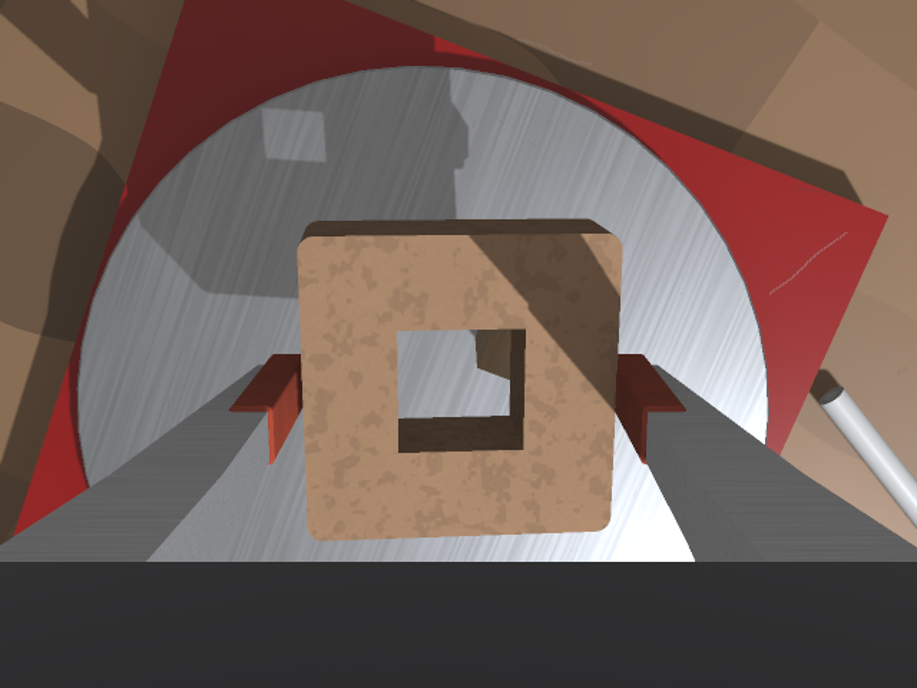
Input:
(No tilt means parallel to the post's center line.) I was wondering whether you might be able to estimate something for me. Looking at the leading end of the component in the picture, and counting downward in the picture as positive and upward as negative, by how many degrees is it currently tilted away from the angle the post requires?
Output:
-5°
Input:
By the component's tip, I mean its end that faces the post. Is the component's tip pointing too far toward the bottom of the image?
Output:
No
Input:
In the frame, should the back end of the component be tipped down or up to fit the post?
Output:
up
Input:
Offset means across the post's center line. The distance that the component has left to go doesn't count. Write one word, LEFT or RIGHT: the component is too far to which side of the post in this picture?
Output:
LEFT
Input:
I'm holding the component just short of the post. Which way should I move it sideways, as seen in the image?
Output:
Right.
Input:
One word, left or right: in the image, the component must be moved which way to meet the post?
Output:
right
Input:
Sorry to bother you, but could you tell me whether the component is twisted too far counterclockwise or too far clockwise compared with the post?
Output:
Counterclockwise
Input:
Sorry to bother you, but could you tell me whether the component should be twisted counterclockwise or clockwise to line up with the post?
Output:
Clockwise
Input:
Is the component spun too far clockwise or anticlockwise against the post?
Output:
anticlockwise
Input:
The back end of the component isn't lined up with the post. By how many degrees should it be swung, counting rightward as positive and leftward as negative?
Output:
-5°
